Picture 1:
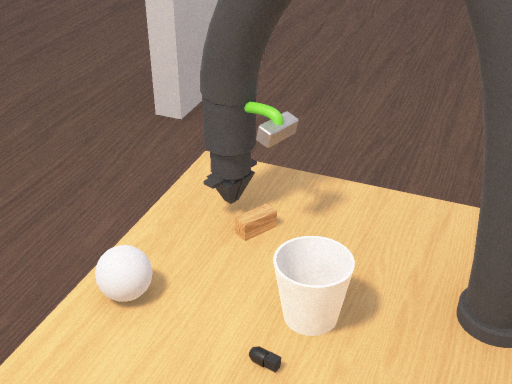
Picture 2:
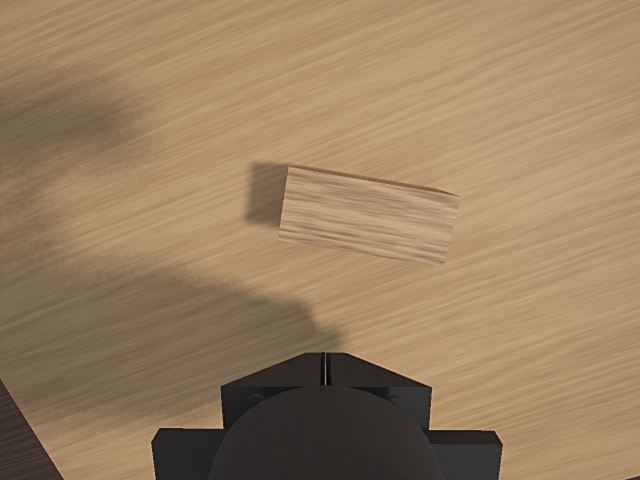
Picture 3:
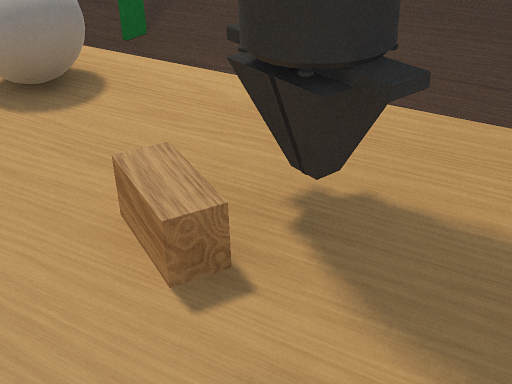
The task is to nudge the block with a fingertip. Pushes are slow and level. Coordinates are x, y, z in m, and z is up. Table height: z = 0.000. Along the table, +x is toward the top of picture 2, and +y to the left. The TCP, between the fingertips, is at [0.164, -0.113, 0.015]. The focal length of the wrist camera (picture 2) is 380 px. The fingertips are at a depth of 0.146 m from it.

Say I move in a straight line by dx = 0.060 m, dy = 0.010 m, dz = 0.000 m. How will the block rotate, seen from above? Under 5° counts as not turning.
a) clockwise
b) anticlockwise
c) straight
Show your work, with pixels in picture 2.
The push goes from [325, 366] to [296, 212].
In picture 2, it goes mostly up.
The center of mass is at [363, 212].
The push's line passes left of the center of mass.
Pushing up, left of the center of mass, turns it clockwise.
Answer: a
